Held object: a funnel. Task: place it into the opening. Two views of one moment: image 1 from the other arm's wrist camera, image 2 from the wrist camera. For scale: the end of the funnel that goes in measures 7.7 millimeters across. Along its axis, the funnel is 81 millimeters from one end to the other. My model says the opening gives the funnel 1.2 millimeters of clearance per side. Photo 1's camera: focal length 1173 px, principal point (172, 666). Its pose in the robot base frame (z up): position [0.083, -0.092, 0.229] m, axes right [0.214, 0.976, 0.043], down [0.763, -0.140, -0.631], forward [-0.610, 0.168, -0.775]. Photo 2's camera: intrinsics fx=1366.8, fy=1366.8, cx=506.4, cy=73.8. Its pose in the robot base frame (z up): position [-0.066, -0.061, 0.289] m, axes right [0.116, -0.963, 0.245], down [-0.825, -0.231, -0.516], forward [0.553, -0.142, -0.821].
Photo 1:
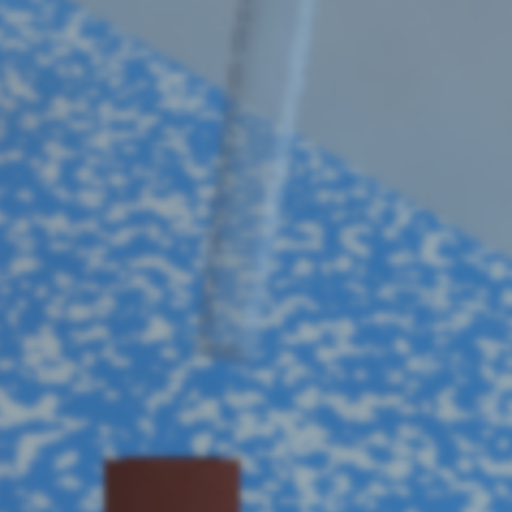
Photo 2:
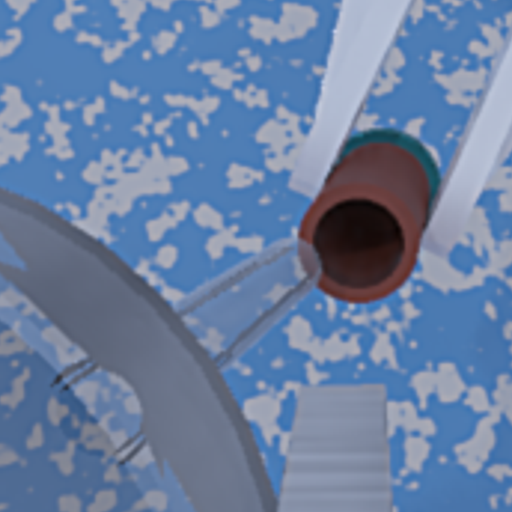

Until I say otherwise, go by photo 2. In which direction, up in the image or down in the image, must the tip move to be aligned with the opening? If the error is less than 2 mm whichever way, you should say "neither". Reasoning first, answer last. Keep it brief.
Tip at (291, 267), opening at (358, 243)
Gap along the axis ≈ 9.7 mm
Pushed straight in, it lands at (303, 247)
Its miss has a component of 3.5 px down in the image
Scale that way ≈ 9.09 px/mm
Offset = 3.5 / 9.09 = 0.4 mm
Answer: neither
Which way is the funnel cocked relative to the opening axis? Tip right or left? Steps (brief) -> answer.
Tip at (291, 267)
50 mm back along its center line: (68, 436)
If it were straight, that would be at (188, 439)
The difference has a component of 122.1 px left
At about 15.43 px/mm, that's 122.1 / 15.43 = 7.9 mm
Its tail end leans asin(7.9 / 50) = 9° that way, so its tip points right
Answer: Right
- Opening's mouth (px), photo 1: (172, 458)
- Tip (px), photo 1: (225, 357)
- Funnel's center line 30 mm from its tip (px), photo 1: (273, 32)
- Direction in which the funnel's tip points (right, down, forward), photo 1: [-0.14, 0.98, 0.14]
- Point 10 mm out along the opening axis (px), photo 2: (349, 263)
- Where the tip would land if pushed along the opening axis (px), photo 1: (224, 457)
